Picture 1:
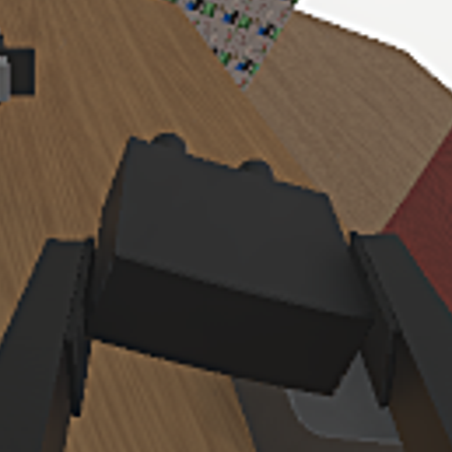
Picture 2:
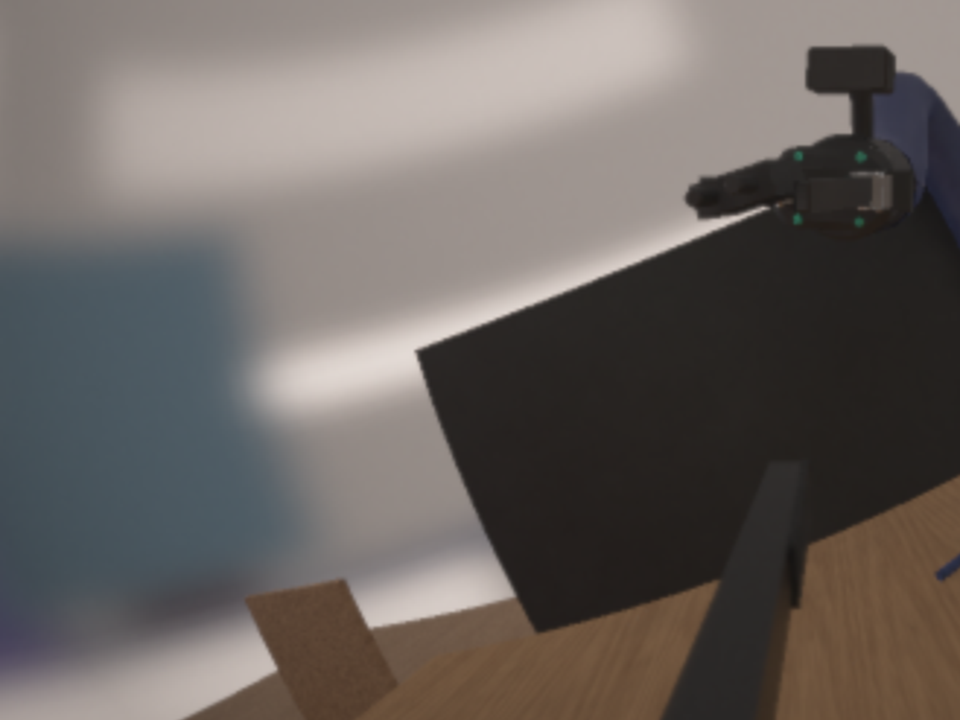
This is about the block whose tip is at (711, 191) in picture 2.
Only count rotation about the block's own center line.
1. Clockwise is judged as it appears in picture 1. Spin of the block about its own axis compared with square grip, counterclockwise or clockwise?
clockwise

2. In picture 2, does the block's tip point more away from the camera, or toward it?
toward

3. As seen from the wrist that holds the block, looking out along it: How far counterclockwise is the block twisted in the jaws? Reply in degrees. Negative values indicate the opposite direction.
-19
